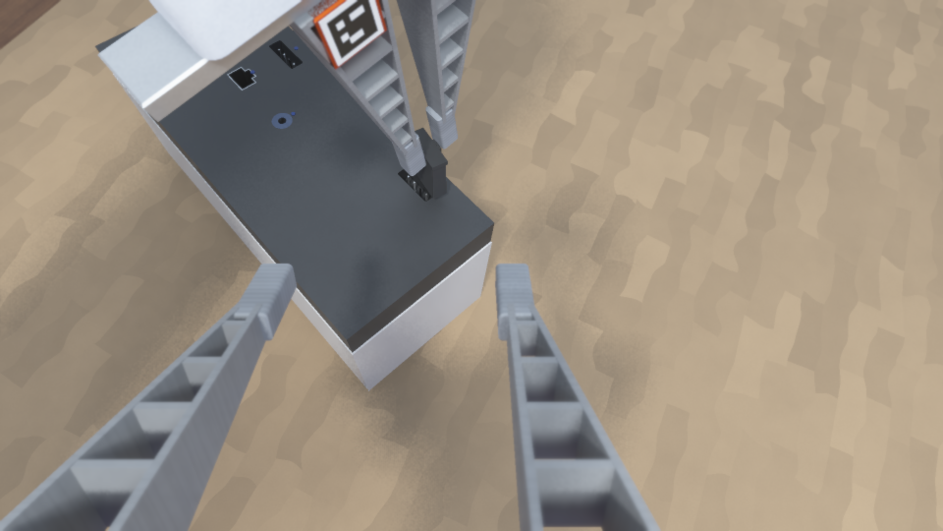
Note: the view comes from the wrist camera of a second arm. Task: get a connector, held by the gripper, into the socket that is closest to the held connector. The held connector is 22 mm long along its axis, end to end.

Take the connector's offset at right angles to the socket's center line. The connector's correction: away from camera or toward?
Away from the camera.

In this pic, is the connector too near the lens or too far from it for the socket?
Too near

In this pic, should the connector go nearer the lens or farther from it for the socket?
Farther

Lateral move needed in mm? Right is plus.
-6 mm

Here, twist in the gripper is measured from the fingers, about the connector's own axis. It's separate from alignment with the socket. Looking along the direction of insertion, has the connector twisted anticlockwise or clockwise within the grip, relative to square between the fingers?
clockwise

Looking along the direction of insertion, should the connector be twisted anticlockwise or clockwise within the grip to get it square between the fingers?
anticlockwise

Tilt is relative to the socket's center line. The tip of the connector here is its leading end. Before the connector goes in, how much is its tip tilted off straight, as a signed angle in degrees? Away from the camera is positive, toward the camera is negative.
-5°

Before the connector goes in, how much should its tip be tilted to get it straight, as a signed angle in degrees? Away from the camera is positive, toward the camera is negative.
+5°

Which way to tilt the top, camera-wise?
Toward the camera.

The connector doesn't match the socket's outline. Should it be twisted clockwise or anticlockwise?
anticlockwise

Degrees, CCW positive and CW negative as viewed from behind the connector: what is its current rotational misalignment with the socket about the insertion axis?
-13°
